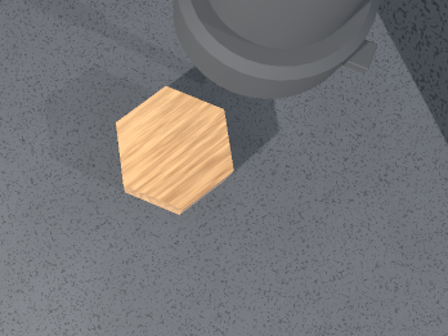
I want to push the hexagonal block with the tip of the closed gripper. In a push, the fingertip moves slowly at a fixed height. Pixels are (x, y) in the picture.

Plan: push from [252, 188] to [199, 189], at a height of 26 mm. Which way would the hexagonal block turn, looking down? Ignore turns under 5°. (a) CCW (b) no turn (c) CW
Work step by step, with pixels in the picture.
In the picture, it goes mostly left.
The center of mass is at [172, 152]. Projected to the push's height, it's at [173, 148].
The push's line passes below the center of mass.
Pushing left, below the center of mass, turns it clockwise.
Answer: c
